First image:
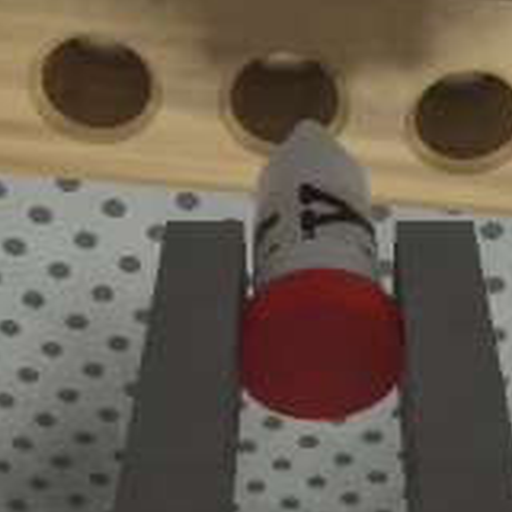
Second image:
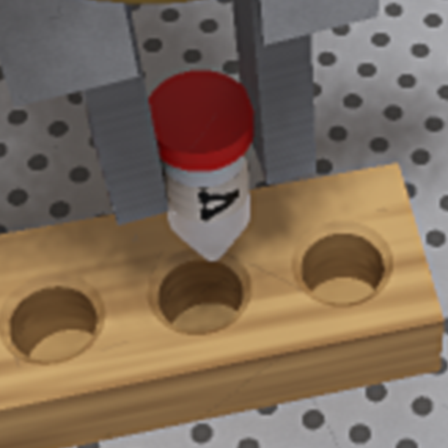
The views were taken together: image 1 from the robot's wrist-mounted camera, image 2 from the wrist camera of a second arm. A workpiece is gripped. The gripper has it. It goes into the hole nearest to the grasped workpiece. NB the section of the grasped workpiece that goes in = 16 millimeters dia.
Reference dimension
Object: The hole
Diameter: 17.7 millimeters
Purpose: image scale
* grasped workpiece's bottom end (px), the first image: [309, 130]
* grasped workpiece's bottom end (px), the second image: [212, 252]
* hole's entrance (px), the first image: [283, 106]
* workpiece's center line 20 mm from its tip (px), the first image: [313, 216]
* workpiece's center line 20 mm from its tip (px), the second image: [207, 195]
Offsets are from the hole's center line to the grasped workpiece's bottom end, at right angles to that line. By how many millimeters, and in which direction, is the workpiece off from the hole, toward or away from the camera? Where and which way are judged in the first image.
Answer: 2.1 mm toward the camera
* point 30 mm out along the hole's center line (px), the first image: [277, 229]
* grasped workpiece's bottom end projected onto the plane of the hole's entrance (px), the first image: [309, 96]
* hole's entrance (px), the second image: [199, 290]
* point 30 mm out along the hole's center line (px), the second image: [185, 208]
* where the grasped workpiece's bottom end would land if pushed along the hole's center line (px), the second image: [216, 277]
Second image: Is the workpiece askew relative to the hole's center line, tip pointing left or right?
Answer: left
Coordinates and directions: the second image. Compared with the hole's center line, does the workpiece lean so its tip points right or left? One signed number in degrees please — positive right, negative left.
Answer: -2
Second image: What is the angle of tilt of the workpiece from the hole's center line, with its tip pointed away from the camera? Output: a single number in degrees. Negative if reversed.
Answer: 0
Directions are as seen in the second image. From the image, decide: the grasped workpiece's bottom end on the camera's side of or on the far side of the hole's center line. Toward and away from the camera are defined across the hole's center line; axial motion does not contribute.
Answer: far side
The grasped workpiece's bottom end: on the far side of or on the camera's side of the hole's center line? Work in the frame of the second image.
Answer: far side
